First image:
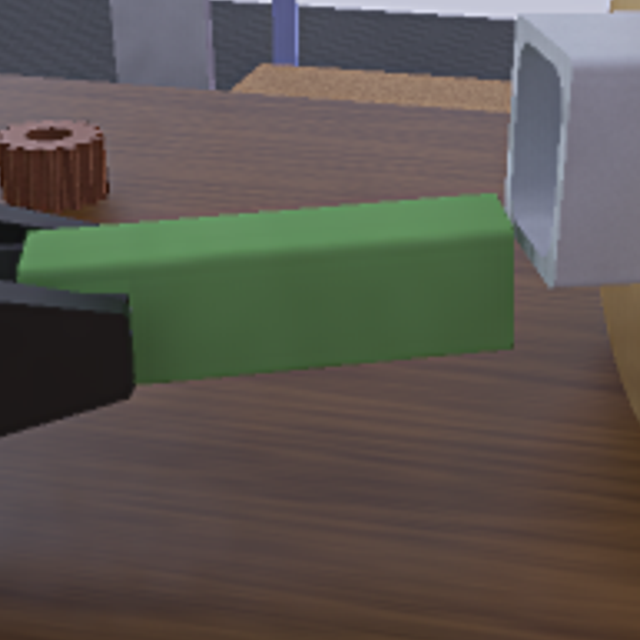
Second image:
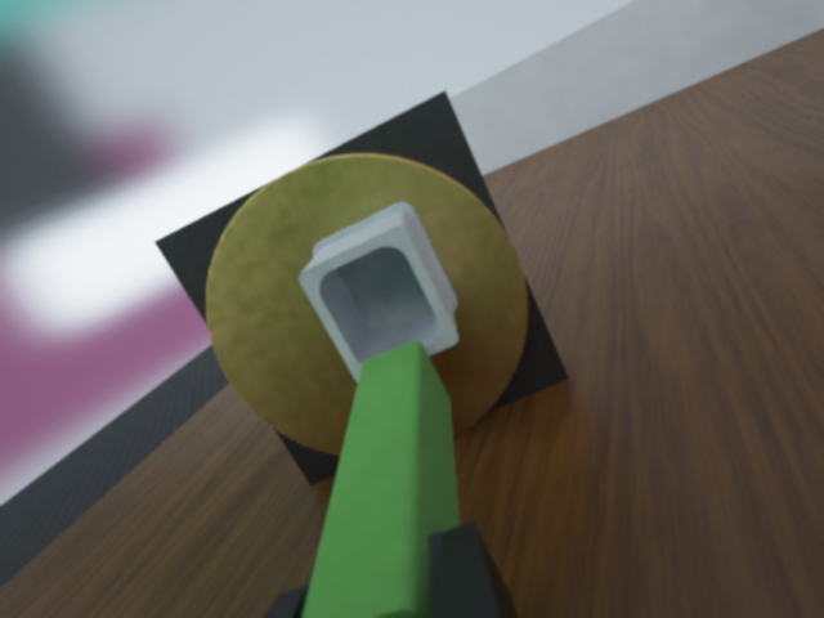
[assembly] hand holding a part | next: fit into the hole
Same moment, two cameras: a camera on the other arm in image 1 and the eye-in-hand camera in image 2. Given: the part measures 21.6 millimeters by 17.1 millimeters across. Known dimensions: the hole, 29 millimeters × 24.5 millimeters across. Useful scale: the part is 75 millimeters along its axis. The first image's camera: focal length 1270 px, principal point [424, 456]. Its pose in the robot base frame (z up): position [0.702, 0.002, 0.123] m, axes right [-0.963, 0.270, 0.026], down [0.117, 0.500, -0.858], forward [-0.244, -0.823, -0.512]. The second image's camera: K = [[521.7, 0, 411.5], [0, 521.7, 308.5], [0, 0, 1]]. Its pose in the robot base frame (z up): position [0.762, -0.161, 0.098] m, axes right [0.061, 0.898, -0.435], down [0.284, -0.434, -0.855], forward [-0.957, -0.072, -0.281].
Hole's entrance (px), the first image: [534, 149]
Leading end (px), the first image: [503, 271]
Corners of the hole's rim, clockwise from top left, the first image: [520, 34], [565, 74], [549, 268], [509, 212]
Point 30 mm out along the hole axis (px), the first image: [342, 156]
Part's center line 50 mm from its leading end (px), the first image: [195, 298]
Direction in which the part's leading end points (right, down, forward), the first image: [0.99, -0.10, 0.11]
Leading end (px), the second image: [406, 383]
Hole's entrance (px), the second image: [379, 309]
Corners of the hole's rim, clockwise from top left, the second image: [311, 280], [397, 238], [446, 337], [363, 373]
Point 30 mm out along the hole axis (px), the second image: [370, 355]
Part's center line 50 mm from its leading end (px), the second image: [396, 530]
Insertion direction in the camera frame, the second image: [0.01, -0.32, 0.95]
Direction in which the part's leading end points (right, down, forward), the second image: [0.03, -0.39, 0.92]
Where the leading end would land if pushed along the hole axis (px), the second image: [407, 378]
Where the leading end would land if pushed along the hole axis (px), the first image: [522, 270]
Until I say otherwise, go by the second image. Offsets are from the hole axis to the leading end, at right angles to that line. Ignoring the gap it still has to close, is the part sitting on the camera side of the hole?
No
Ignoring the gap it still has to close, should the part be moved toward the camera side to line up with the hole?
Yes
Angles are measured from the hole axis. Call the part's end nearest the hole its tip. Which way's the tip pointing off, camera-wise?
Toward the camera.
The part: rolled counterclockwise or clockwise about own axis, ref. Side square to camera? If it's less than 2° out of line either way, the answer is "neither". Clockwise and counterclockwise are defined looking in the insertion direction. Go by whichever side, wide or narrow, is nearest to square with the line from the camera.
Counterclockwise
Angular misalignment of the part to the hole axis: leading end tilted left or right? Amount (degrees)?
Right, 1°
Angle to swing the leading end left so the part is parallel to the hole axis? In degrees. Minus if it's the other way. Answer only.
1
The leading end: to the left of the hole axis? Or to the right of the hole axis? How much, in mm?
Right, 9.1 mm
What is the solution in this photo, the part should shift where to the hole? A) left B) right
A
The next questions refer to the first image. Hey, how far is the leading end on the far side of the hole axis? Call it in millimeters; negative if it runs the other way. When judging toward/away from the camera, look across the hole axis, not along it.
9.4
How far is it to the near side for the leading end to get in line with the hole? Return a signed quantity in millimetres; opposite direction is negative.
9.4
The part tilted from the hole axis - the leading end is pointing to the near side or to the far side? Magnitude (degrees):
Near side, 4°
